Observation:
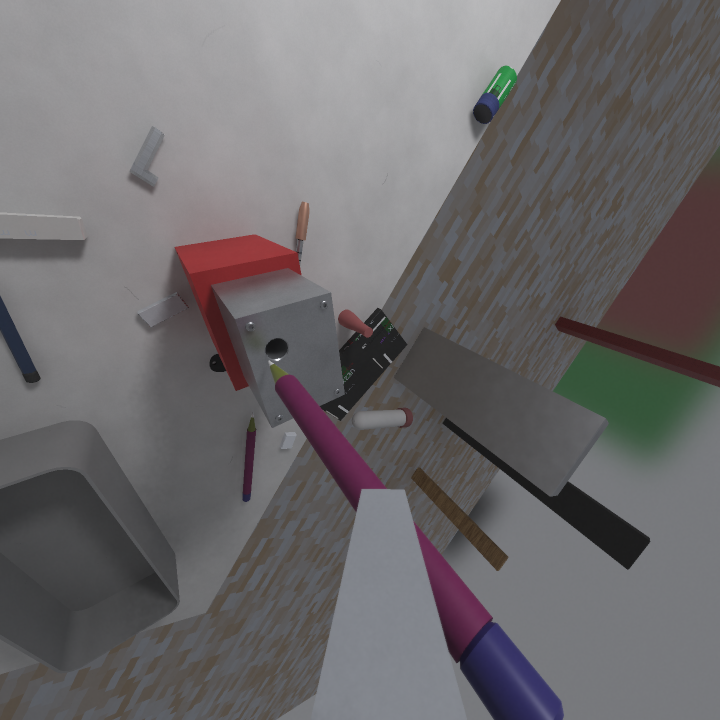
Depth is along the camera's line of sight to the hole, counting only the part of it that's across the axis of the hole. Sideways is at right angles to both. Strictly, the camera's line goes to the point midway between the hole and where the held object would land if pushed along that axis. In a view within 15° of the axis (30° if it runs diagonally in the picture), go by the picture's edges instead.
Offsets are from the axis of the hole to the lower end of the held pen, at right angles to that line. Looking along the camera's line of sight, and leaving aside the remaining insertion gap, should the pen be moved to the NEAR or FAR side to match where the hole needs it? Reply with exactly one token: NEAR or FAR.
NEAR
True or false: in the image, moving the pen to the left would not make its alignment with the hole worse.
False
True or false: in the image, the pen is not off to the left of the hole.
False
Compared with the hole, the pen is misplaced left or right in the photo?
Left
